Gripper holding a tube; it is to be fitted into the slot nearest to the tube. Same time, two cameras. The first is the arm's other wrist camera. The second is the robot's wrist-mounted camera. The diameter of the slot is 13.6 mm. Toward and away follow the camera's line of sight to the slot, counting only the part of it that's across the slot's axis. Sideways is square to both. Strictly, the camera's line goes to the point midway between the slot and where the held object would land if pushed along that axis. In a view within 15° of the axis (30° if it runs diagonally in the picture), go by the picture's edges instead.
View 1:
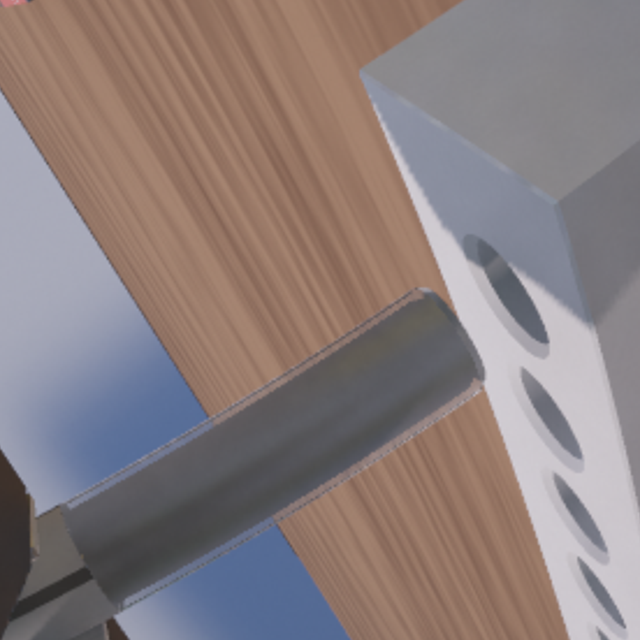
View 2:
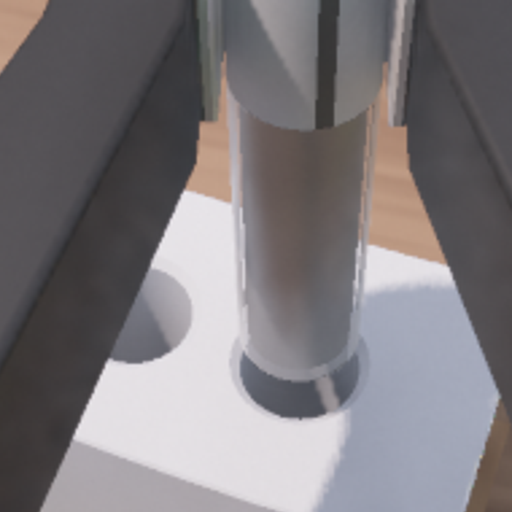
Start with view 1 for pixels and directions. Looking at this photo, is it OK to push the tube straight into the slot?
Yes. It's lined up and straight, so push it straight in.
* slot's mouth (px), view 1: (505, 296)
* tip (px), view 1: (454, 334)
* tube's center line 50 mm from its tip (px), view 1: (38, 586)
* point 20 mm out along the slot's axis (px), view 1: (348, 403)
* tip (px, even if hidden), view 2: (299, 333)
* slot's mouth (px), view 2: (299, 362)
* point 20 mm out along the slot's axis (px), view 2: (301, 267)
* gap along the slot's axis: 0.0069 m
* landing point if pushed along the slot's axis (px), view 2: (298, 363)
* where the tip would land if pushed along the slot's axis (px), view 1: (506, 298)
